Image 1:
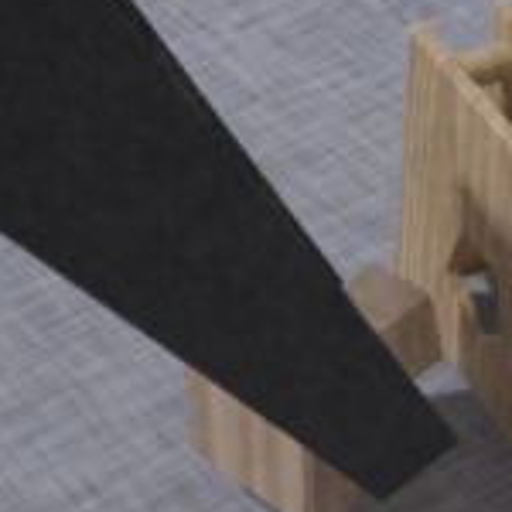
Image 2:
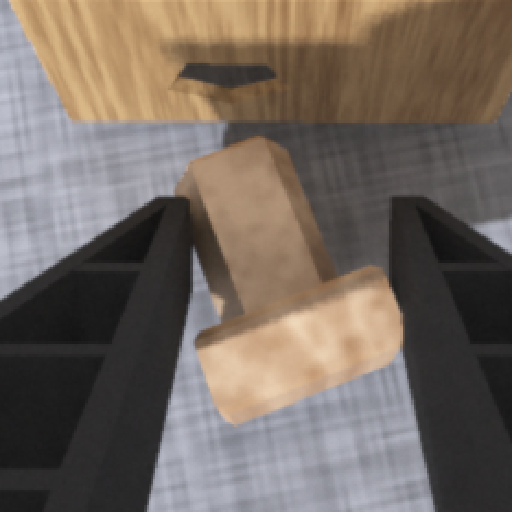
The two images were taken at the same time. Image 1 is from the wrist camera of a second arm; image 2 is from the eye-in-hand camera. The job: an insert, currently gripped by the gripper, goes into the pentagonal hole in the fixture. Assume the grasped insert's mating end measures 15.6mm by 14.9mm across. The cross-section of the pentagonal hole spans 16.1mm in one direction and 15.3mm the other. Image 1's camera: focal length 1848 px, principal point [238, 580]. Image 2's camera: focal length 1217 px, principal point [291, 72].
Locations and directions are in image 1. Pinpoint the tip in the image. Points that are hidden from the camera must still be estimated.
[404, 313]

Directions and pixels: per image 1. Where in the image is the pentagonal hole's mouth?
[474, 291]

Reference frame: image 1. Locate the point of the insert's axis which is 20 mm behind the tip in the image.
[299, 390]

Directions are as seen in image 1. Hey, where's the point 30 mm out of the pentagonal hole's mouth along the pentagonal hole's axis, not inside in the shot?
[270, 355]

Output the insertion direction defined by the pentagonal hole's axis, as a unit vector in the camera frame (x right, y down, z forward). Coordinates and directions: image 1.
[0.92, -0.32, 0.24]

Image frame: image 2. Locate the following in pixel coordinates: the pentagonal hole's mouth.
[228, 82]

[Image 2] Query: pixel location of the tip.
[227, 160]

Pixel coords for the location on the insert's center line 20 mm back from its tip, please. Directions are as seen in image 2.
[284, 308]

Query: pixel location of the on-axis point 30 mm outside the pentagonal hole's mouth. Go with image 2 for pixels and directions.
[223, 314]

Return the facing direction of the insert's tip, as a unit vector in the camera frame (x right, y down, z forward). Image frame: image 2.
[-0.36, -0.88, 0.31]

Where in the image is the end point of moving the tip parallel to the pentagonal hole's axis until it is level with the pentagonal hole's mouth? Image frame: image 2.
[229, 82]

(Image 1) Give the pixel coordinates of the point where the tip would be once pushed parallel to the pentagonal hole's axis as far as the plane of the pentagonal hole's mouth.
[474, 291]

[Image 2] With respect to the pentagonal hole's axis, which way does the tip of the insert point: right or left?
Left

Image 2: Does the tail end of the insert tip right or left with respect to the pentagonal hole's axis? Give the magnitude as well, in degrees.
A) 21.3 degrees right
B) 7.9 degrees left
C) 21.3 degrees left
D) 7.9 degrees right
A

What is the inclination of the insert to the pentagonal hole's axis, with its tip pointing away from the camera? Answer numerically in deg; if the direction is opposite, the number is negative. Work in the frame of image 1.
+14.7

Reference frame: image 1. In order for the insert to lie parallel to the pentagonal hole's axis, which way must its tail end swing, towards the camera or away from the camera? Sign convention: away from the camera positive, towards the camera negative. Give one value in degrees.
+14.7
